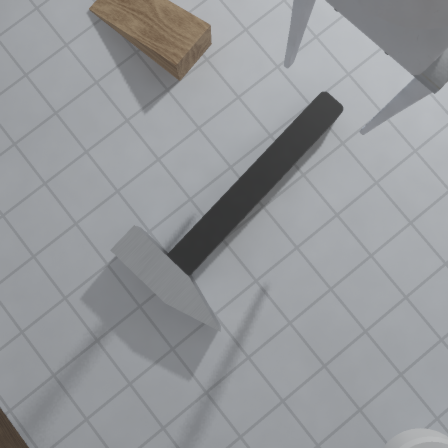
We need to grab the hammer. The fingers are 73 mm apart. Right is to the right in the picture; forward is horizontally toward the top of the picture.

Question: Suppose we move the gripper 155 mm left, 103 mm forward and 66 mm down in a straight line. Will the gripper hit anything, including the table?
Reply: Yes
